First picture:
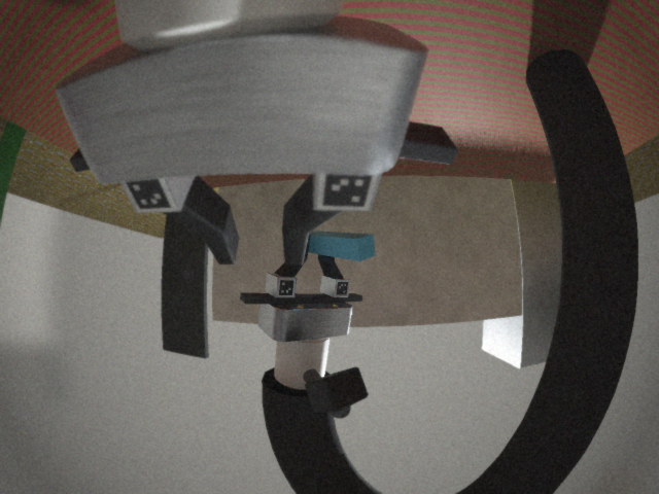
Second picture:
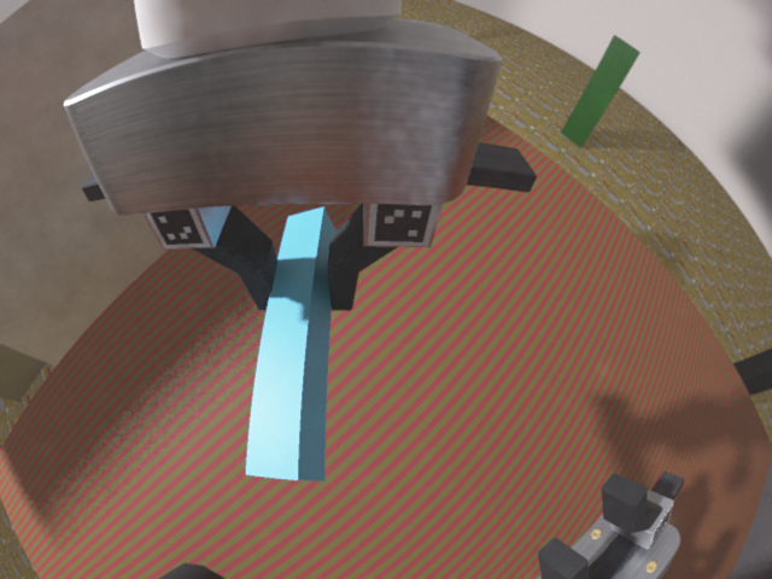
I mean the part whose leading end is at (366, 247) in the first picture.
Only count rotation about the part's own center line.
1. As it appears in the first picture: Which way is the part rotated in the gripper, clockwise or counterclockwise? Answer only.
counterclockwise
